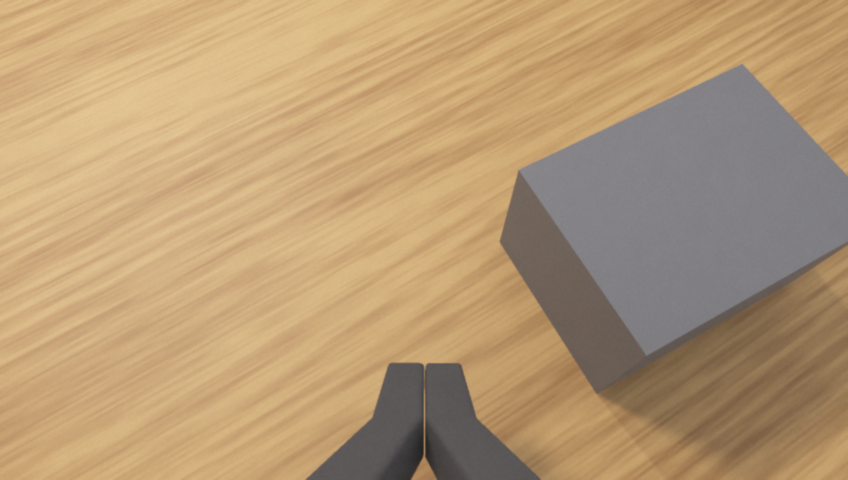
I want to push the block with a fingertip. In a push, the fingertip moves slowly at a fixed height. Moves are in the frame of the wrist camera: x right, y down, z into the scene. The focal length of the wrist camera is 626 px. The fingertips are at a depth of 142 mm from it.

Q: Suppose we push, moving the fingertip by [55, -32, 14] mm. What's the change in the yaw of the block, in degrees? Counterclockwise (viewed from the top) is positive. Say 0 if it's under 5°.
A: 0

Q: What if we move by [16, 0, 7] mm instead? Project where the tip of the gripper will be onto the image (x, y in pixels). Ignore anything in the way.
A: [492, 376]

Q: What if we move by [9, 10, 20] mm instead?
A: [457, 405]

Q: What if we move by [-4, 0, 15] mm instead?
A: [409, 369]
